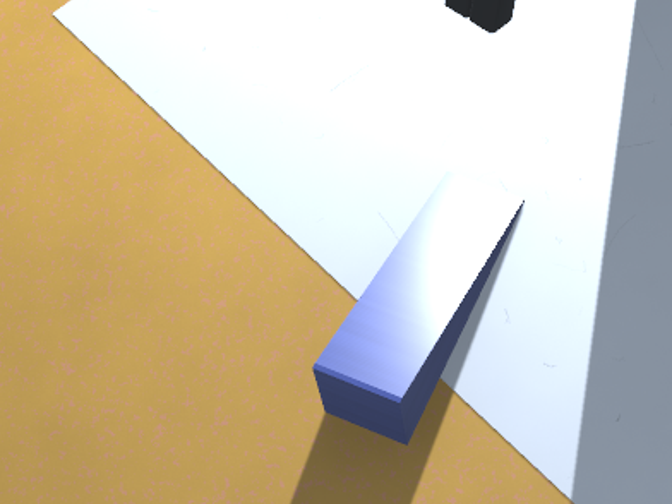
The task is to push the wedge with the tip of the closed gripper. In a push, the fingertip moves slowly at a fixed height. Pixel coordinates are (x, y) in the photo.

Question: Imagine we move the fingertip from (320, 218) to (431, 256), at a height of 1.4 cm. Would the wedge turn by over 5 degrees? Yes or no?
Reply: Yes
